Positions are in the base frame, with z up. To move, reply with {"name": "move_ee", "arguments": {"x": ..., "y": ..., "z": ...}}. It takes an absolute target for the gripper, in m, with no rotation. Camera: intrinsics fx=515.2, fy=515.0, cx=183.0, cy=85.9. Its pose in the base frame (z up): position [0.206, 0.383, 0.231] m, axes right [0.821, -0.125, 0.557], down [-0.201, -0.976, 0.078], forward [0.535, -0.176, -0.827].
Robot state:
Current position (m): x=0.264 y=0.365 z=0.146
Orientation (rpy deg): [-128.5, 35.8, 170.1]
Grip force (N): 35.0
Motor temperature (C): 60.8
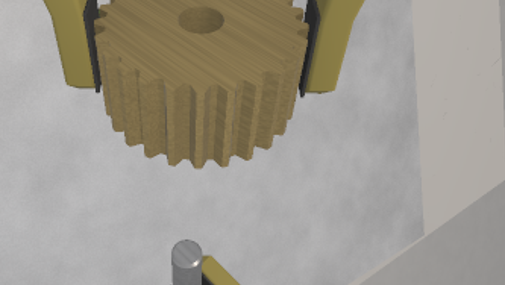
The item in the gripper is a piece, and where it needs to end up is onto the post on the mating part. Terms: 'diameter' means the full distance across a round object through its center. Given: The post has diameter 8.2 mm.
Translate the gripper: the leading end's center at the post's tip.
{"name": "move_ee", "arguments": {"x": 0.268, "y": 0.320, "z": 0.126}}
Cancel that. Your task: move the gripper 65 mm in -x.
{"name": "move_ee", "arguments": {"x": 0.199, "y": 0.365, "z": 0.146}}
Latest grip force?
35.0 N
